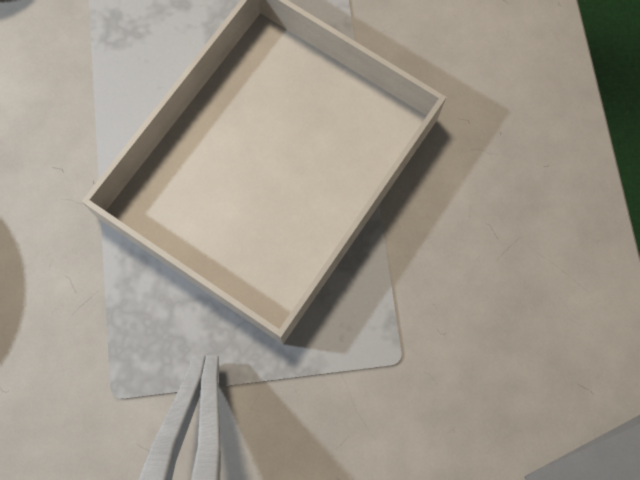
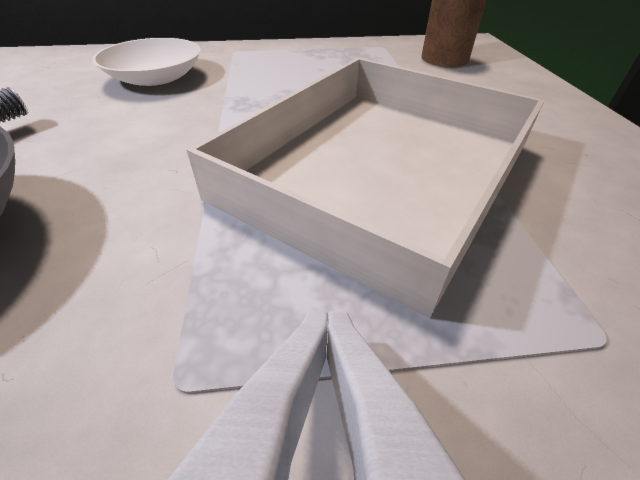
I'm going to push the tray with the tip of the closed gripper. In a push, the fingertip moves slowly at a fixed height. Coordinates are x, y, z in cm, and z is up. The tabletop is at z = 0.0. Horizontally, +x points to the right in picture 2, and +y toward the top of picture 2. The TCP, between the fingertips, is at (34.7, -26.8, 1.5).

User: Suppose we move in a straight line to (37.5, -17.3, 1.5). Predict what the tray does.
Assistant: It slides along with almost no turn.
